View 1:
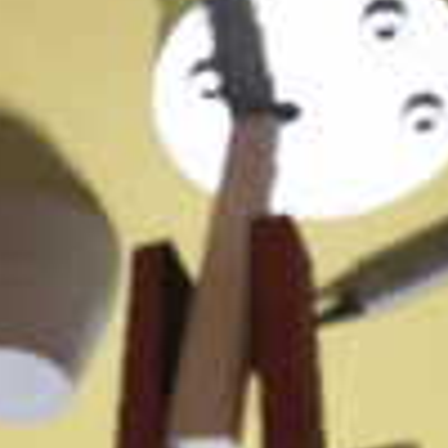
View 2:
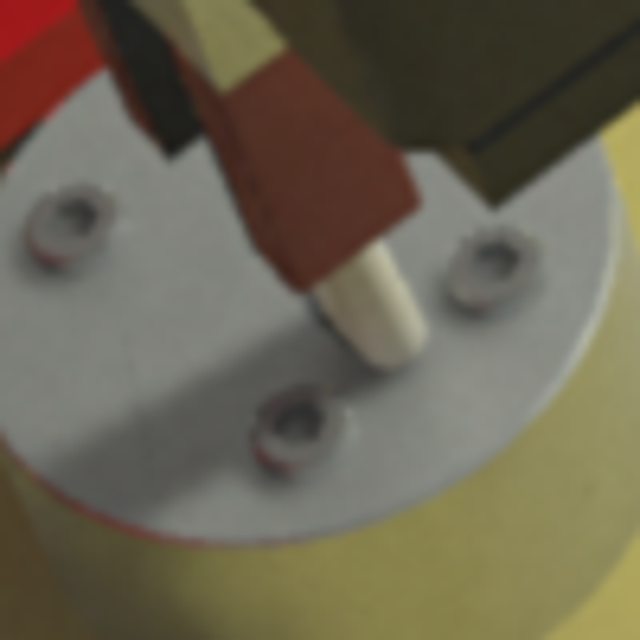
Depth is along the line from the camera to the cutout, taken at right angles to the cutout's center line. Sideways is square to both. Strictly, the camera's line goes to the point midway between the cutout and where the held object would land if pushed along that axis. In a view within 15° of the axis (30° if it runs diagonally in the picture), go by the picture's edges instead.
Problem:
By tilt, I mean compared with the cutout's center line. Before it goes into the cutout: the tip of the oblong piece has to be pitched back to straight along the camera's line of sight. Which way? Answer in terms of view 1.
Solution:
Toward the lens

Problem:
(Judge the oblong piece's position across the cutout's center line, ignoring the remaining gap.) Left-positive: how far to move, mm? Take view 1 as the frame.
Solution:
-2.9 mm

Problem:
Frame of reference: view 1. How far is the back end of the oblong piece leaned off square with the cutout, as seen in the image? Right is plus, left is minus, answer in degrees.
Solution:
-7°

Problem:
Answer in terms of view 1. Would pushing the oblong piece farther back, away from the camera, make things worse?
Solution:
Yes
